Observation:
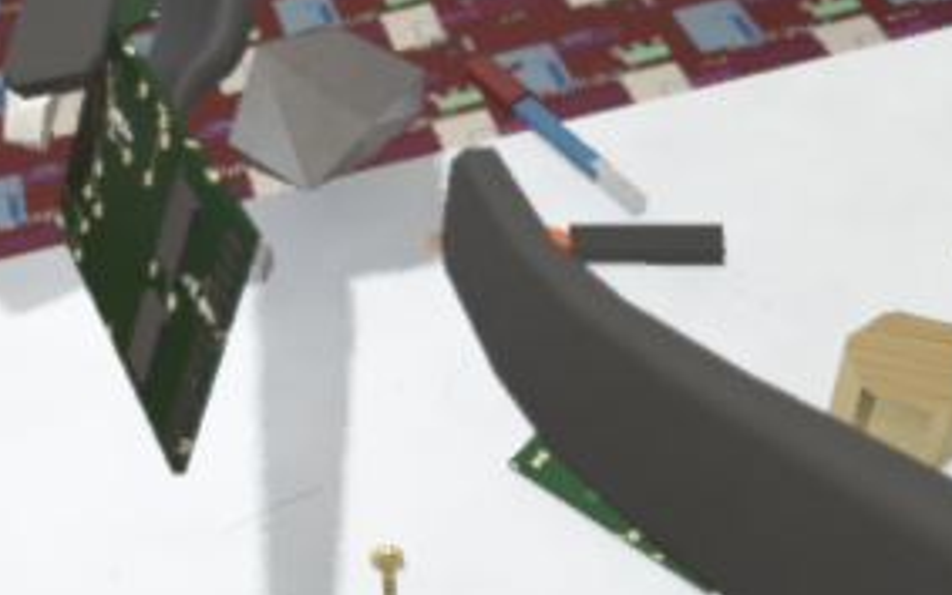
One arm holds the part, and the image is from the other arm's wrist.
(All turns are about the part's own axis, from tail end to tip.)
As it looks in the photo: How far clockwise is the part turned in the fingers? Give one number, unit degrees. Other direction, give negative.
32
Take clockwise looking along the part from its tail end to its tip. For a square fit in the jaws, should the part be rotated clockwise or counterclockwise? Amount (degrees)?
32 degrees clockwise
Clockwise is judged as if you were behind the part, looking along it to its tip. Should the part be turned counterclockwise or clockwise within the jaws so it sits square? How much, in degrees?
32 degrees clockwise
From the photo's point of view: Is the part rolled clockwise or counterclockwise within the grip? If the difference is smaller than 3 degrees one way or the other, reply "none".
clockwise
